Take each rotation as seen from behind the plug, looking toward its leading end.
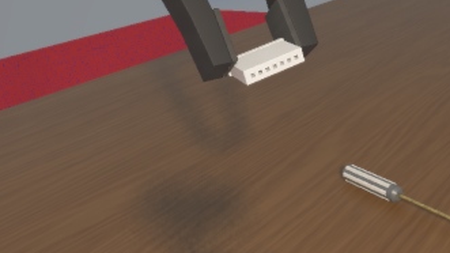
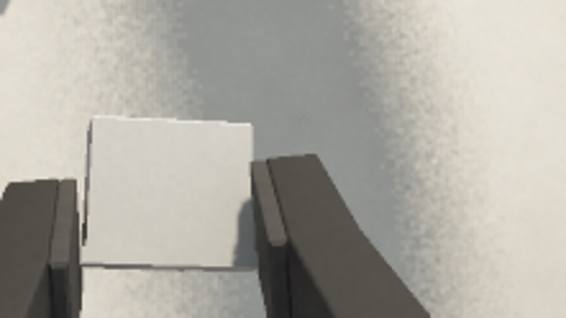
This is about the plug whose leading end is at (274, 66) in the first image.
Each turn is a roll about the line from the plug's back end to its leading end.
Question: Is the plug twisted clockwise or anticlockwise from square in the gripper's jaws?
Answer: Clockwise
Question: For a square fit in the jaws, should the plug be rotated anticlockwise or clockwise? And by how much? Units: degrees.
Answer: 11° anticlockwise
